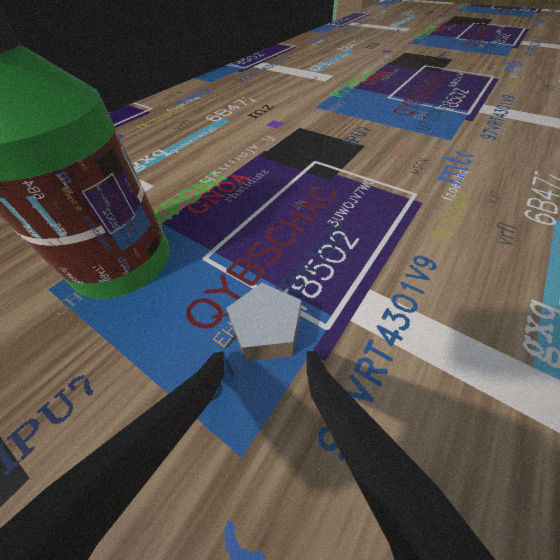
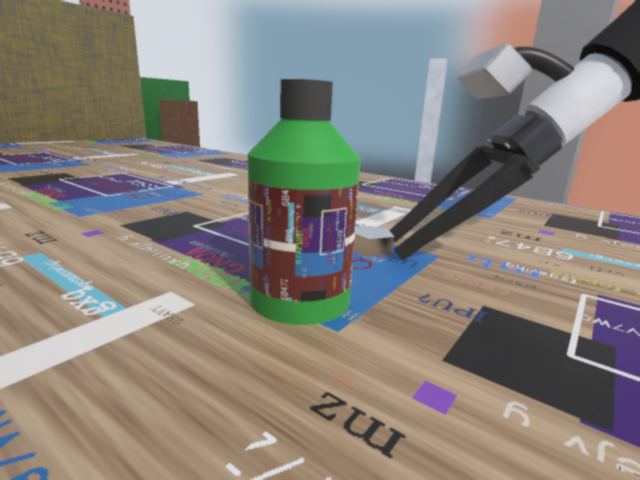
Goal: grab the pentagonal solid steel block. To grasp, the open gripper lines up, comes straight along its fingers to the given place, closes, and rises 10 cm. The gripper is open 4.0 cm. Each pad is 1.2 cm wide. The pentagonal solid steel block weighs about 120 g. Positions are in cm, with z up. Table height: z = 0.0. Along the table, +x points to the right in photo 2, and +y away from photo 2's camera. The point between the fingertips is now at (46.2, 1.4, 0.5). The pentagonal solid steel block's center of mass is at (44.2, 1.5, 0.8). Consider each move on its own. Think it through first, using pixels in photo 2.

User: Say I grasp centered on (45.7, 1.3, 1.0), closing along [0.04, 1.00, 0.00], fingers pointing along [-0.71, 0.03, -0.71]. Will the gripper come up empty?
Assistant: Open fingertips: (392, 248) and (386, 233)
Their height above the table: 1.0 cm
Way in: clear.
The fingers overlap it by 0.6 cm from their tips.
Width at the pads: 2.6 cm
Once gripped, the pads press on it about 20° from head-on.
Weight: about 120 g
Center of mass: (371, 240)
The pads can hold that.
Answer: No

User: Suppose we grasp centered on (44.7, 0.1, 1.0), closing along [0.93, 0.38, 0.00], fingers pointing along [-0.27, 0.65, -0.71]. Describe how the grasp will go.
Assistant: Open fingertips: (358, 246) and (399, 242)
Their height above the table: 1.0 cm
Way in: clear.
The fingers overlap it by 0.6 cm from their tips.
Width at the pads: 2.6 cm
Once gripped, the pads press on it about 20° from head-on.
Weight: about 120 g
Center of mass: (371, 240)
The pads can hold that.
Answer: It's held firmly, and lifts cleanly.

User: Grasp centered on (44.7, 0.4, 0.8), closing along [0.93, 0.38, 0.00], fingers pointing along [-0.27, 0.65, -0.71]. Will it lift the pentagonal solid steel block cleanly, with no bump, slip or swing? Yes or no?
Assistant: Open fingertips: (358, 246) and (399, 242)
Their height above the table: 0.8 cm
Way in: clear.
The fingers overlap it by 0.9 cm from their tips.
Width at the pads: 2.8 cm
Once gripped, the pads press on it about 20° from head-on.
Weight: about 120 g
Center of mass: (371, 240)
The pads can hold that.
Answer: Yes
